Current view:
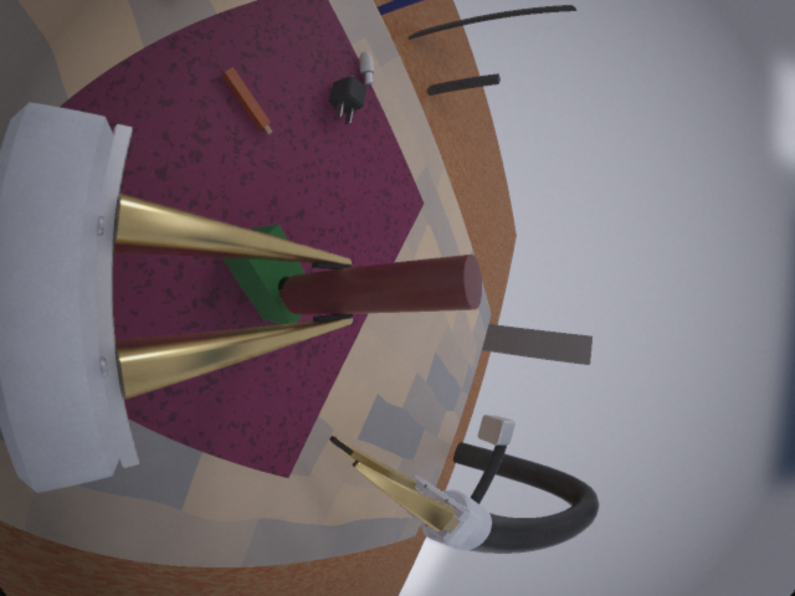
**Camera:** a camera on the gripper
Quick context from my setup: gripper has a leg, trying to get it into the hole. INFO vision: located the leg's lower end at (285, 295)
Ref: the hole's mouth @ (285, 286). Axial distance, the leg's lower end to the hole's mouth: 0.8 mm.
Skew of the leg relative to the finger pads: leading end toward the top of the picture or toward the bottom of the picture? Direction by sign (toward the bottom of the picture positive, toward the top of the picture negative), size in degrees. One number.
+2

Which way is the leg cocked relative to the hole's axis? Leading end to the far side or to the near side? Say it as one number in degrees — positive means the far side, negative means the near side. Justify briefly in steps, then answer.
Leading end at (285, 295)
50 mm back along its center line: (345, 291)
If it were straight, that would be at (347, 305)
The difference has a component of 2.8 px to the near side
At about 1.3 px/mm, that's 2.8 / 1.3 = 2.2 mm
Its tail end leans asin(2.2 / 50) = 3° that way, so its leading end points to the far side
=> +3

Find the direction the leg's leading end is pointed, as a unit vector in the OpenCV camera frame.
[-0.84, 0.06, 0.54]

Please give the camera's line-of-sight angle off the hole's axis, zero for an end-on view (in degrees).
38°

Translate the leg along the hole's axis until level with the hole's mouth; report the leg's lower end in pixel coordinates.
(285, 295)

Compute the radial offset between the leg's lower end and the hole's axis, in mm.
5.5 mm

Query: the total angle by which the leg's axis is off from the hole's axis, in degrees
8°
